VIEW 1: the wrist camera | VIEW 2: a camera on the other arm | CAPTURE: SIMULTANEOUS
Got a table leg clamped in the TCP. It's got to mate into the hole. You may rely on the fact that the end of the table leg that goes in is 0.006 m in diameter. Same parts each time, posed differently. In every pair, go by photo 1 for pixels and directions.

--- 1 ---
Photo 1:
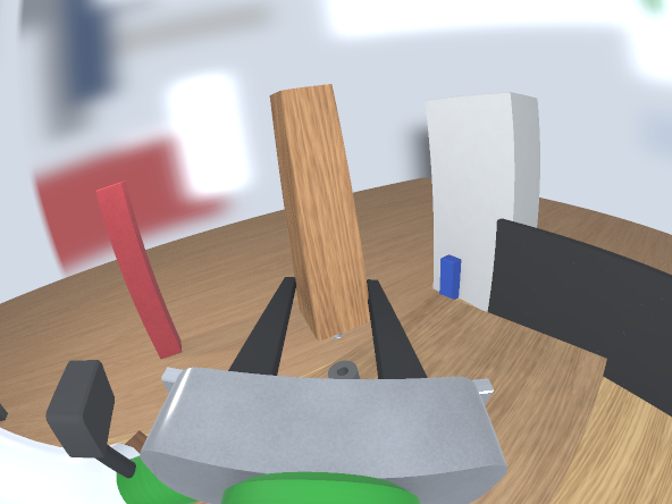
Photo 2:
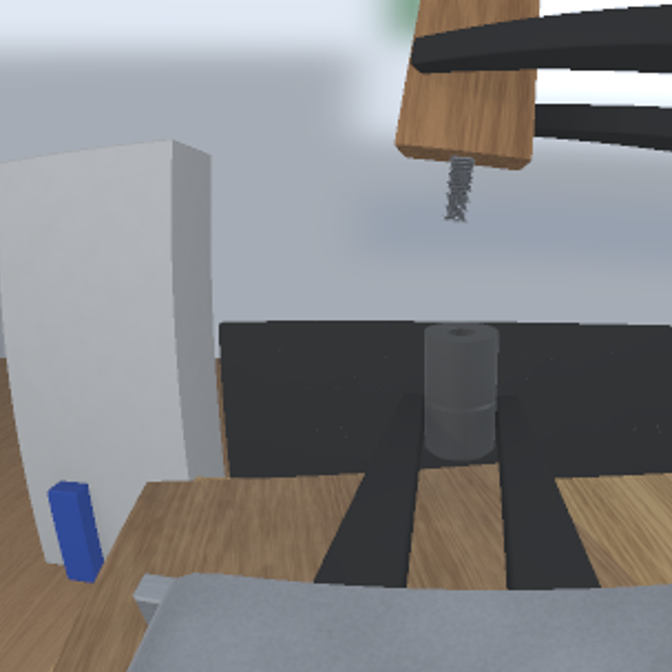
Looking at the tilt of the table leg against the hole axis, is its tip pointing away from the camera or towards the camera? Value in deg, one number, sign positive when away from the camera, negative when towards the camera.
5

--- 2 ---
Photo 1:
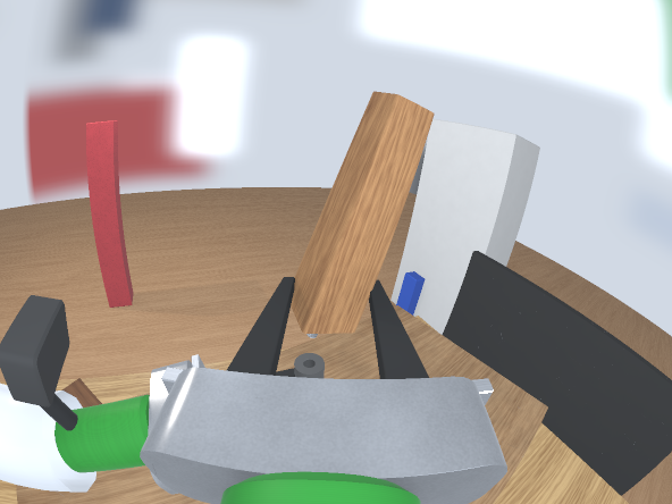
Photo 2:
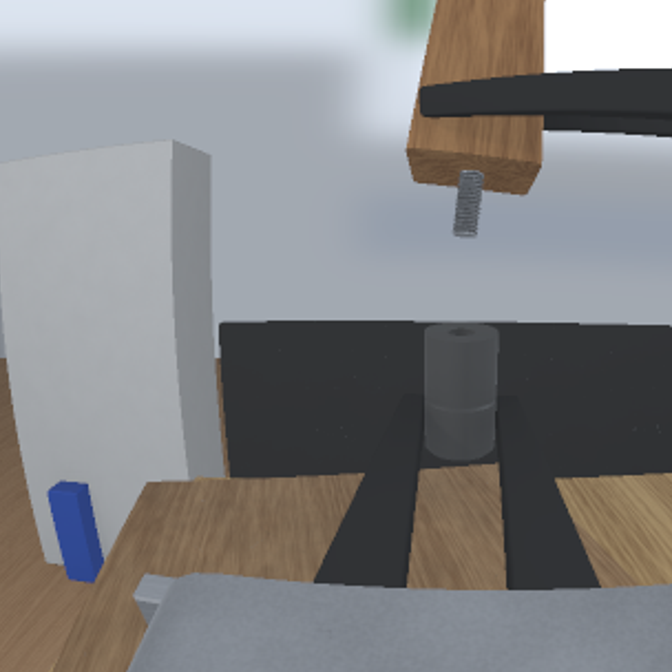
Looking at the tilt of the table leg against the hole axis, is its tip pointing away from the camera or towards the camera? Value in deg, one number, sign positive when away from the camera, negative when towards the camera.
1

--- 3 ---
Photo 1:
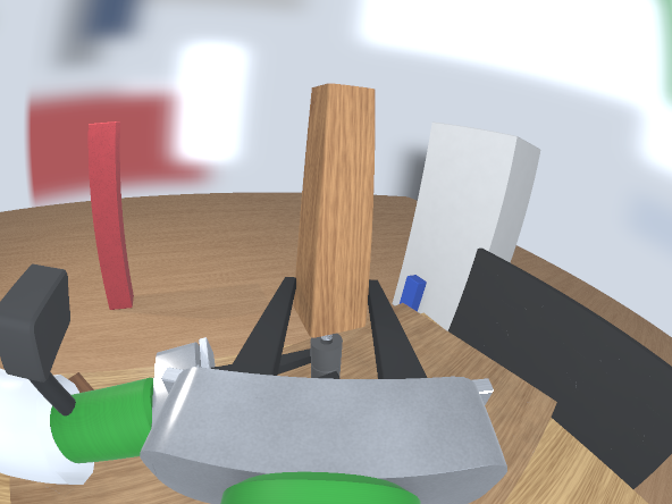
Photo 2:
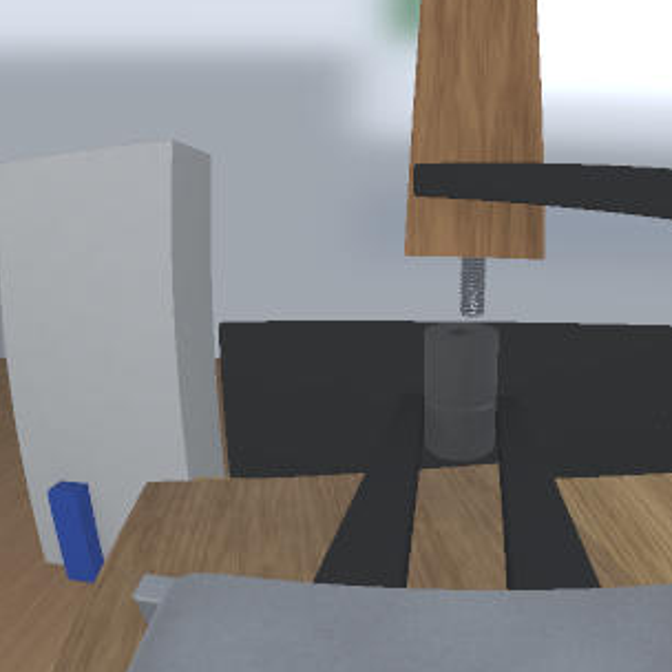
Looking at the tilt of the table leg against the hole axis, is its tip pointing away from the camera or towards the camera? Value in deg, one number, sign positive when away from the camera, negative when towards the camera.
0
